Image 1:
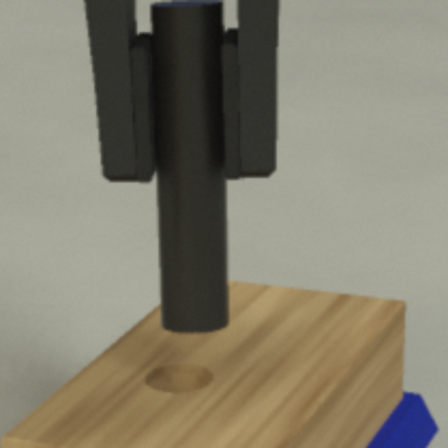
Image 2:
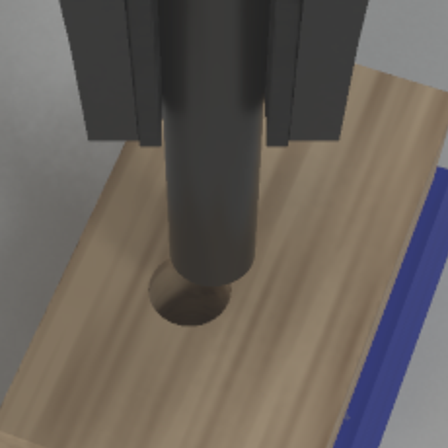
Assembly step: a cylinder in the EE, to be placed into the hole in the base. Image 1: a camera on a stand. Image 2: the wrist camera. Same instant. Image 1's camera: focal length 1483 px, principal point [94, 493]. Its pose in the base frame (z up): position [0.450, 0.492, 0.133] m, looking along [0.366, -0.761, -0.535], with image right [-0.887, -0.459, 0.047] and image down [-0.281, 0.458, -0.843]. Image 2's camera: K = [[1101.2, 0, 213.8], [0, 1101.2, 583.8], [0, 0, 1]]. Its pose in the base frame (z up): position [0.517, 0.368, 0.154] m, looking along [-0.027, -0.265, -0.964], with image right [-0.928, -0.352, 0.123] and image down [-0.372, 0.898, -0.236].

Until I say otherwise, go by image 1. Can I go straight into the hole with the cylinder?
Not yet. Swing the cylinder's back end 6° toward the viewer, pivoting on its tip. Shift the cylinder 3.0 mm to the left and 0.7 mm away from the viewer. Then guide it straight in.
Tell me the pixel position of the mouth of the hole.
[178, 378]
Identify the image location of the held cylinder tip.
[195, 323]
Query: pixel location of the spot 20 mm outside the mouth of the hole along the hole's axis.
[173, 260]
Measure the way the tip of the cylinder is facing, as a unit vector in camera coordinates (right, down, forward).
[0.05, 0.92, 0.39]
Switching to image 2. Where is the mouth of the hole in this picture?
[189, 289]
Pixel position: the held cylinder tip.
[212, 251]
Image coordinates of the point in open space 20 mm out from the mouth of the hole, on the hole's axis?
[186, 196]
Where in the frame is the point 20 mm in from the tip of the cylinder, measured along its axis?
[213, 128]
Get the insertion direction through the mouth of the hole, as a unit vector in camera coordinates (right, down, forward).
[0.00, 0.28, 0.96]
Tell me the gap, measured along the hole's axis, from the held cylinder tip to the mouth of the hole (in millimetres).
9.5
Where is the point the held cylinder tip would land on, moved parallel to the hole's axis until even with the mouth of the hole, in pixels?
[212, 292]
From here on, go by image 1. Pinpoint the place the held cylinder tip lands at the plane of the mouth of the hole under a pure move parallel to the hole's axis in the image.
[197, 379]
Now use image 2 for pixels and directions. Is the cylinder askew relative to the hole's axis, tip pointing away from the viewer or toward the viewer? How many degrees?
6° toward
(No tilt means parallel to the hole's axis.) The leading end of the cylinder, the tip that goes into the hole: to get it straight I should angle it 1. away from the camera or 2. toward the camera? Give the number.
1
